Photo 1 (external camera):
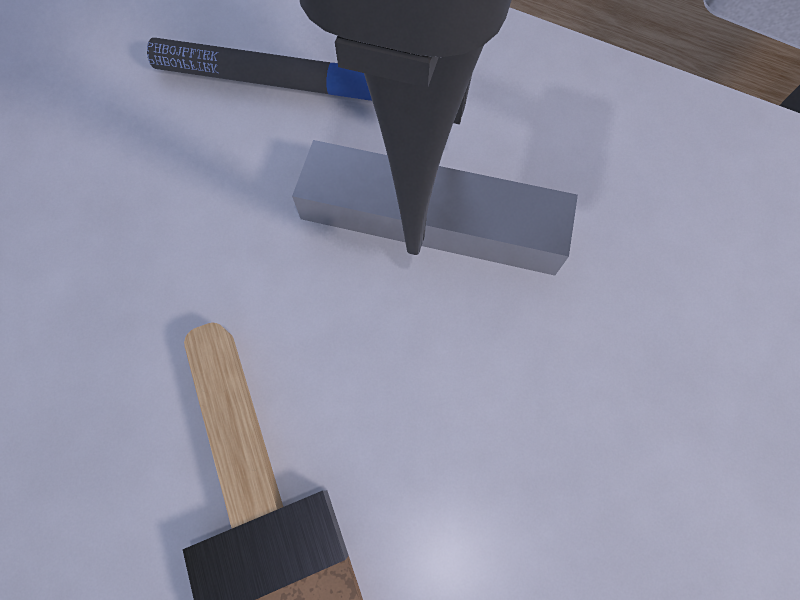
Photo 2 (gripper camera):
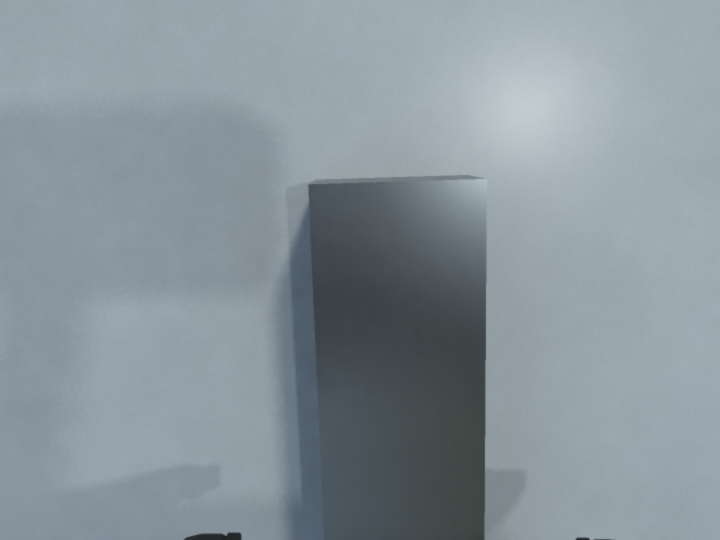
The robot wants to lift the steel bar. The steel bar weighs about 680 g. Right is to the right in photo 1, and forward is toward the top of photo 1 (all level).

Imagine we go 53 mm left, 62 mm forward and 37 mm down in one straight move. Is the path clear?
No.
